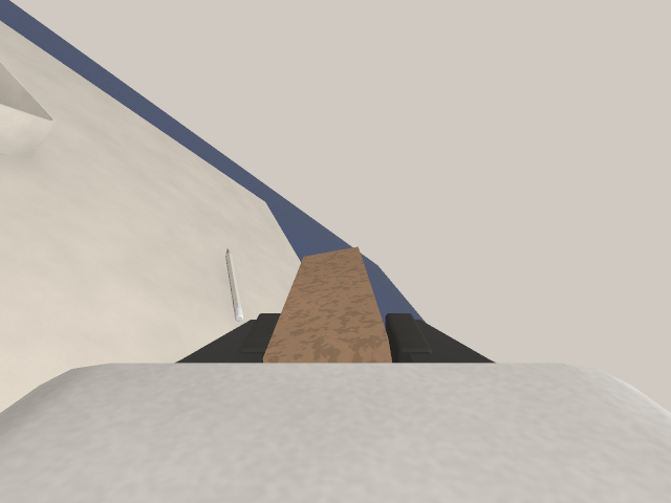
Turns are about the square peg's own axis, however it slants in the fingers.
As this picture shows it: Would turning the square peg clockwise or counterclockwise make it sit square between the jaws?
clockwise
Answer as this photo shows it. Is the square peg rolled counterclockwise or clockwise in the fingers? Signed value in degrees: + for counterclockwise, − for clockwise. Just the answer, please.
10.4
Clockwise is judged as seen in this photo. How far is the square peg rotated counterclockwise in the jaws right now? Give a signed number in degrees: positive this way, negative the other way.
10.4
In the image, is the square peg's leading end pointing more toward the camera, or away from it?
away
